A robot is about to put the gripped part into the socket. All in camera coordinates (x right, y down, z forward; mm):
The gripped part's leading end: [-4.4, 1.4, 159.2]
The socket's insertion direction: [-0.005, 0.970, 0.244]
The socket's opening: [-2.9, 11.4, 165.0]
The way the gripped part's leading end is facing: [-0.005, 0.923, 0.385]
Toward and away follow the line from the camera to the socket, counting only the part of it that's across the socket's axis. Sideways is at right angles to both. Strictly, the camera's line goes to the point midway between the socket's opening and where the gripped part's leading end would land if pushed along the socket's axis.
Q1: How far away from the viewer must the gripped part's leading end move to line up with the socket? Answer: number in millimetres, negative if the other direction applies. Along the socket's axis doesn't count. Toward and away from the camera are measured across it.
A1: 3.2

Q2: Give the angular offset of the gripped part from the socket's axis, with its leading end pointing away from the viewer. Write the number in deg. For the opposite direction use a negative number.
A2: 9

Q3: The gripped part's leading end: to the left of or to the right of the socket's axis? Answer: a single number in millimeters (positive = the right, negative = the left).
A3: -1.6
